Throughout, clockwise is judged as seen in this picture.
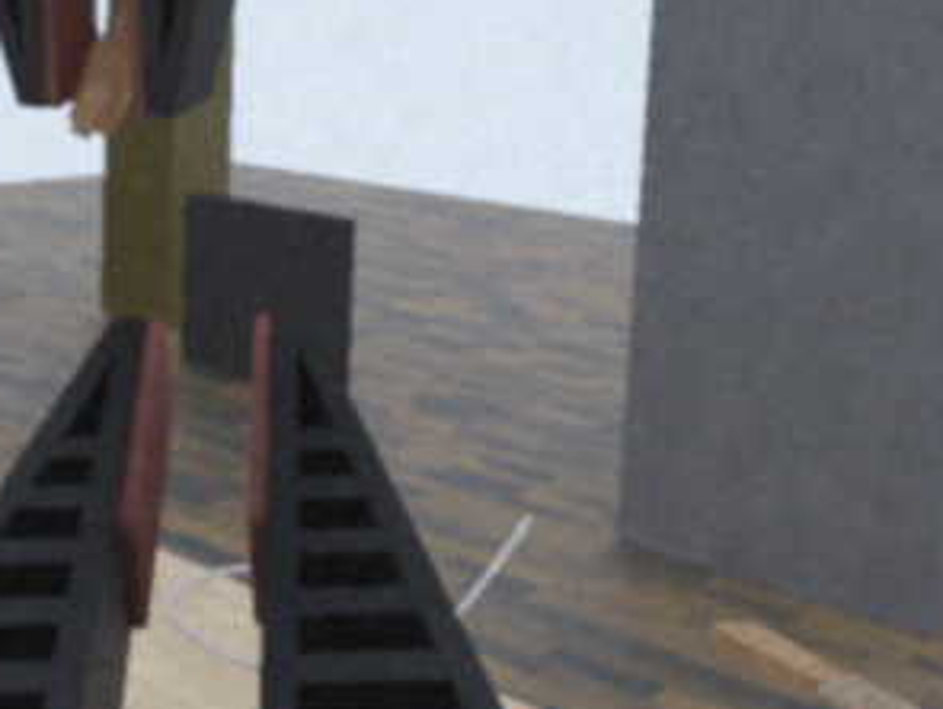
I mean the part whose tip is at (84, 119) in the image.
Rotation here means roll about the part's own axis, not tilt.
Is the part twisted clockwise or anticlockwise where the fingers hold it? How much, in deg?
clockwise, 29°
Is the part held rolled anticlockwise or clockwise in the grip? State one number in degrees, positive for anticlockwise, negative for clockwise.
-29
